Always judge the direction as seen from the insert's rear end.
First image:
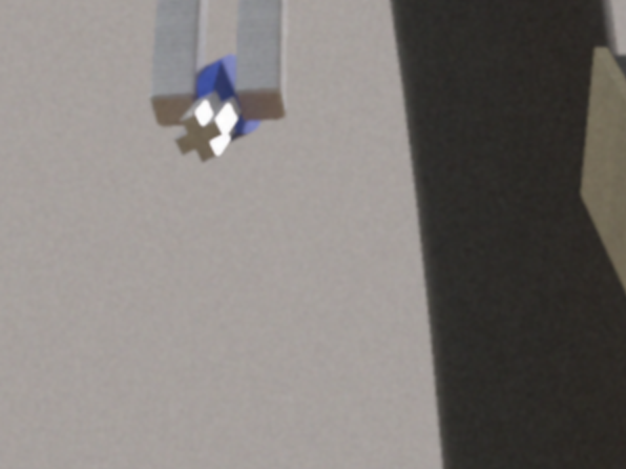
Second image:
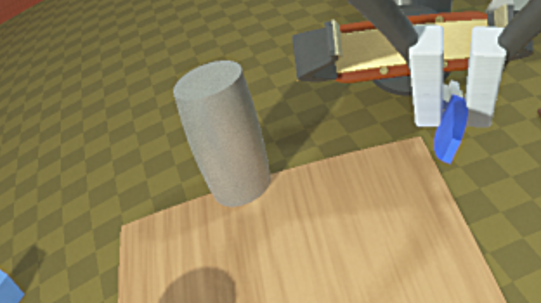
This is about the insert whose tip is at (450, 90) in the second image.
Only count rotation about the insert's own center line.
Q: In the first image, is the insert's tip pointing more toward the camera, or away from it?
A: Toward
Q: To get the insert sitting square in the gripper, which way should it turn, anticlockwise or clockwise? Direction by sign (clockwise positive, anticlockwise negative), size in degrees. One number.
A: -22
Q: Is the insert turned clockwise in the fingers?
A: Yes
